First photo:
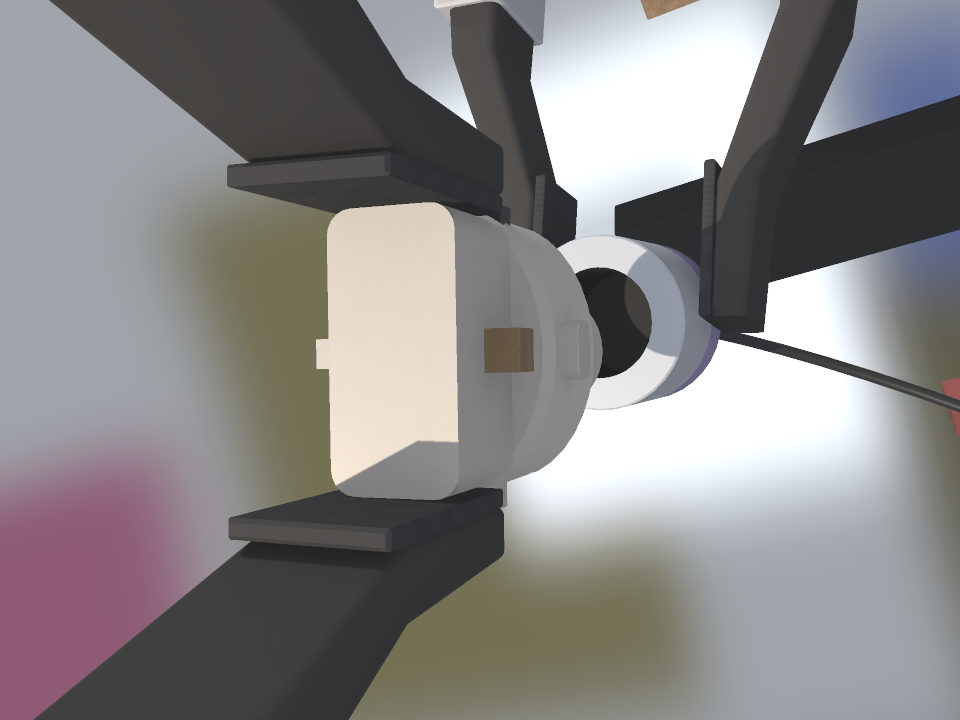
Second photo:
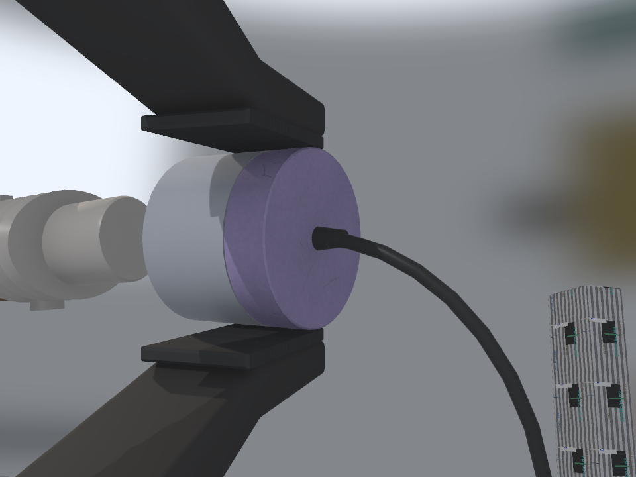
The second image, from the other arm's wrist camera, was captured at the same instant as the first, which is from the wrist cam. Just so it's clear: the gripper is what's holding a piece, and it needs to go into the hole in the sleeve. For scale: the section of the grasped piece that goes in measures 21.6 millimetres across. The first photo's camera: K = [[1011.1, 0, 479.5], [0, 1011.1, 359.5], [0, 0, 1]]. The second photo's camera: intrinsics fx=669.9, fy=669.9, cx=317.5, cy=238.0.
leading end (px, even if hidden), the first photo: [545, 351]
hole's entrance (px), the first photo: [598, 322]
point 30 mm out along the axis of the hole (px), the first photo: [539, 324]
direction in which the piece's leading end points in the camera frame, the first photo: [0.37, -0.01, 0.93]
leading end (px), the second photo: [131, 238]
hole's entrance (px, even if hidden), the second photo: [202, 238]
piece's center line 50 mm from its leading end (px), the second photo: [5, 253]
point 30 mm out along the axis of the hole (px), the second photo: [109, 238]
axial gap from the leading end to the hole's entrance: 27.5 mm
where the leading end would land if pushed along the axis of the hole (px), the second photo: [216, 238]
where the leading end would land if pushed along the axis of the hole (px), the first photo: [598, 347]
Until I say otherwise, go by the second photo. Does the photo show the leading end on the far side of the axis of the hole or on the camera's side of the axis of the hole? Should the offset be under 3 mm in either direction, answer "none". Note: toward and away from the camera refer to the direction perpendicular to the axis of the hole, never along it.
far side
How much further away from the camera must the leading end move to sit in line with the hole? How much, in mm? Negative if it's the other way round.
-4.9
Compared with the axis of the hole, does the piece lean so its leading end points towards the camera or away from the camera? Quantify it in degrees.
away, 2°
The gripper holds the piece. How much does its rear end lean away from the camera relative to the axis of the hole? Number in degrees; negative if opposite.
-2
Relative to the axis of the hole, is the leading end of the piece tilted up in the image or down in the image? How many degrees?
up, 5°
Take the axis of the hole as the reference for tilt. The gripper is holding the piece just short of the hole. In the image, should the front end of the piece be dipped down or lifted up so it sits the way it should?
down
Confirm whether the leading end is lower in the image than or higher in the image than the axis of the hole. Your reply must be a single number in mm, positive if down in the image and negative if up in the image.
0.0
